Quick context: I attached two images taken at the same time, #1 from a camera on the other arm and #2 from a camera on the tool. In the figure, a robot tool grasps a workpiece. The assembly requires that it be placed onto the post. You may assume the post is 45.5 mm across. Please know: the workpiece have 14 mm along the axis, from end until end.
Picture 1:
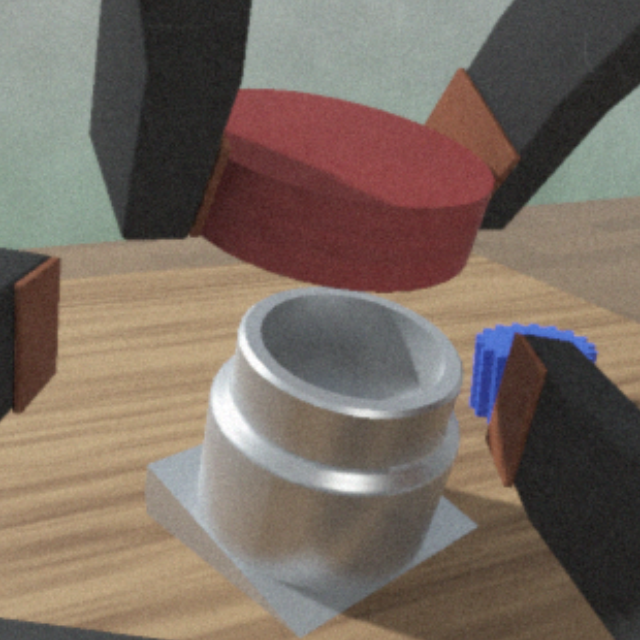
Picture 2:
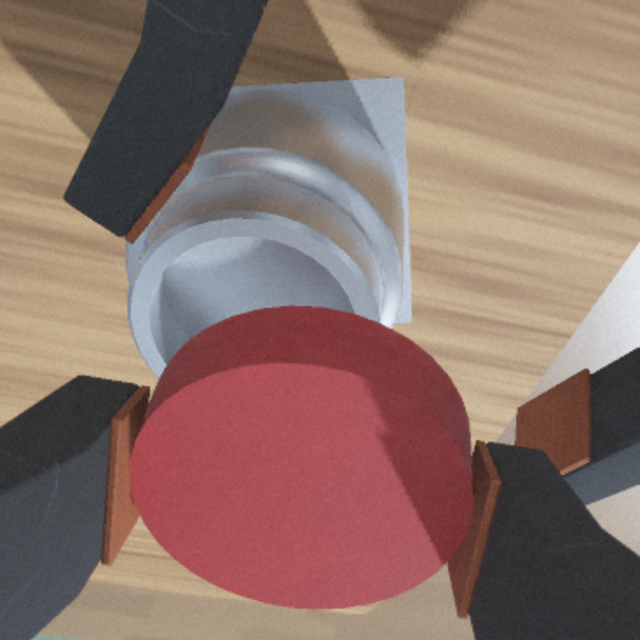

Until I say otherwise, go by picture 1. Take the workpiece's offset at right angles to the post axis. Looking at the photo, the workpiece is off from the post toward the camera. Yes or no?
Yes

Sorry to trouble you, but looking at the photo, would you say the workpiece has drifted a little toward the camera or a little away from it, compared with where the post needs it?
toward

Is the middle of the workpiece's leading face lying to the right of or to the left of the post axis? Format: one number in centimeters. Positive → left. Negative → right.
1.02

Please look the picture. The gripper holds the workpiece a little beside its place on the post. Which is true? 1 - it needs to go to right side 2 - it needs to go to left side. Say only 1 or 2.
1

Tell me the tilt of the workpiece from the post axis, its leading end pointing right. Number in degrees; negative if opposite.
-1

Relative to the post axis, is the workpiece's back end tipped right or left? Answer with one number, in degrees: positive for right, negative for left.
1
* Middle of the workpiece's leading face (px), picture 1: (324, 218)
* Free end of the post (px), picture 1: (353, 342)
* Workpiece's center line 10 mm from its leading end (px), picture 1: (337, 162)
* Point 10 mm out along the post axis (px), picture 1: (364, 298)
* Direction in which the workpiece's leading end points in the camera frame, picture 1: [-0.21, 0.81, 0.55]
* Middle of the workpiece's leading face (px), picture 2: (310, 442)
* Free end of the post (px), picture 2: (253, 331)
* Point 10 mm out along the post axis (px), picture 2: (246, 365)
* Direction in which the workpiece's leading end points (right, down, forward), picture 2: [0.06, -0.70, 0.71]
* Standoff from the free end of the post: 2.71 cm
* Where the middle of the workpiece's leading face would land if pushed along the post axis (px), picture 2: (323, 343)
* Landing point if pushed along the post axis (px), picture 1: (298, 349)

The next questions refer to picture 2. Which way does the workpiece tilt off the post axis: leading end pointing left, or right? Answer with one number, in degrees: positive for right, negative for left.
1
